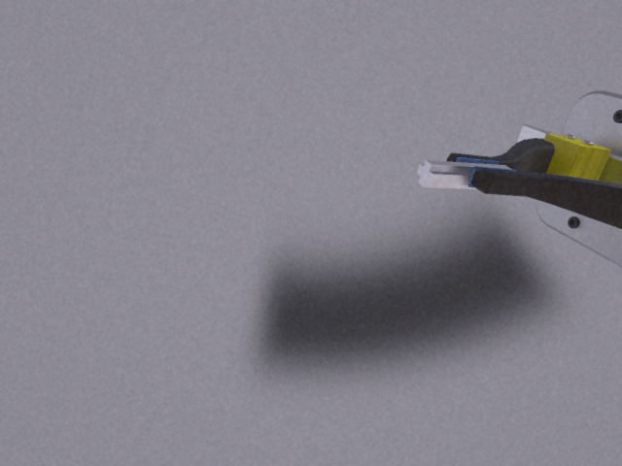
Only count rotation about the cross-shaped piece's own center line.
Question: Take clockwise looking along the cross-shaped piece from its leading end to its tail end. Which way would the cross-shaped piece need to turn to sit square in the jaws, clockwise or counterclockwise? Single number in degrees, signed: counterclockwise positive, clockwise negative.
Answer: 5
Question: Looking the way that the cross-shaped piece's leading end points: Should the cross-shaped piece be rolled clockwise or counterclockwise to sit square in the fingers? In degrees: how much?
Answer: 5° clockwise
